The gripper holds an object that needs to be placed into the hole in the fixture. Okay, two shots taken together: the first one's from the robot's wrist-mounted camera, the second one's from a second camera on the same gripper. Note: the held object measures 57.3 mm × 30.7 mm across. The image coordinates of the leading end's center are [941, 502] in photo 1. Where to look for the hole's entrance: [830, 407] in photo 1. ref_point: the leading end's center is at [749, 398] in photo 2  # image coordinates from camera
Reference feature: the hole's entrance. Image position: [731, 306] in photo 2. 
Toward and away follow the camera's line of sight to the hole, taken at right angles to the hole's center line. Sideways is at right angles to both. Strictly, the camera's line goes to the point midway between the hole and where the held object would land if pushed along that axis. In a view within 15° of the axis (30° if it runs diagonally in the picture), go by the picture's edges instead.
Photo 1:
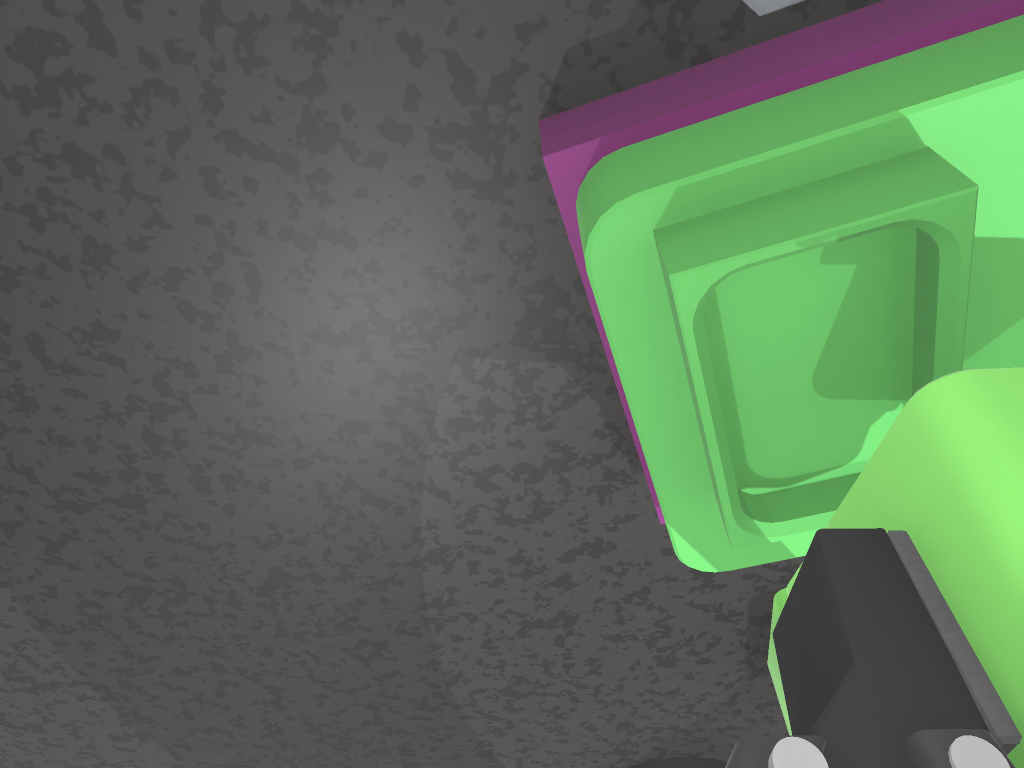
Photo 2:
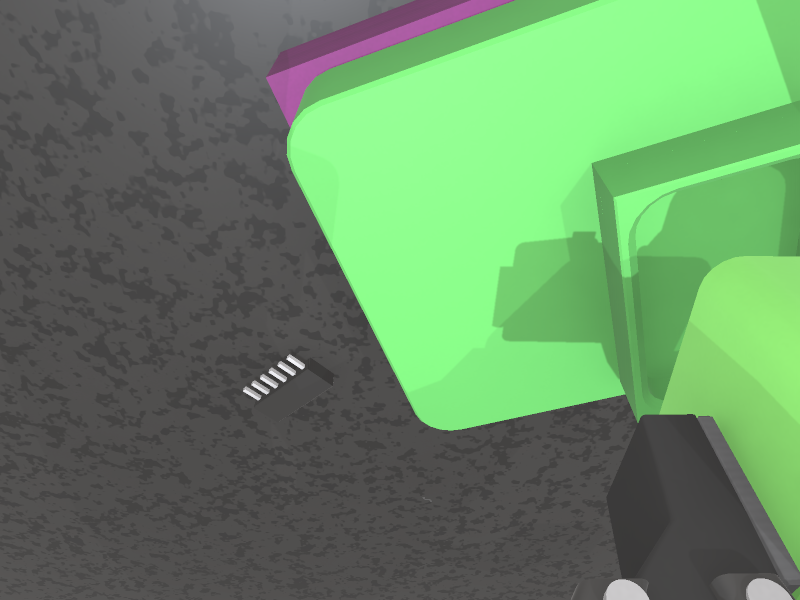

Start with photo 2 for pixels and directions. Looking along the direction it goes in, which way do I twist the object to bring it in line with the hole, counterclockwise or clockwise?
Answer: Twist it 18.7° counterclockwise.
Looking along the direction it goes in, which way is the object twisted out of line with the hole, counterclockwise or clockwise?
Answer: It's twisted 18.7° clockwise out of line.
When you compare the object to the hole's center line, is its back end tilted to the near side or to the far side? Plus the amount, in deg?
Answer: 8.3° to the near side
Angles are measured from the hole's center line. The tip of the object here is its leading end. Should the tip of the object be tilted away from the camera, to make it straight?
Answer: No
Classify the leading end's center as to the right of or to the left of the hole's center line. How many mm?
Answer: 7 mm left
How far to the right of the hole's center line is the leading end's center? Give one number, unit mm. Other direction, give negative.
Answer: -7
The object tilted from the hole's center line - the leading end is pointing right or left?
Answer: left
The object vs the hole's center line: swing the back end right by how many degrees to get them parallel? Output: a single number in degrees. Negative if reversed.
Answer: -3.9
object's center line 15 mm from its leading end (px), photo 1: [996, 603]
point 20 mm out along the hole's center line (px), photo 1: [879, 497]
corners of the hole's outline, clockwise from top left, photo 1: [698, 290], [949, 219], [932, 499], [748, 537]
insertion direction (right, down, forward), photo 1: [-0.01, -0.63, 0.77]
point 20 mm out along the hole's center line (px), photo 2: [783, 377]
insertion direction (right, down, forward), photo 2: [-0.01, -0.63, 0.77]
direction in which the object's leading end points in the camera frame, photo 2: [0.04, -0.51, 0.86]
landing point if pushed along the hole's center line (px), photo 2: [695, 315]
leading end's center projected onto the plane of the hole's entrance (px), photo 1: [874, 397]
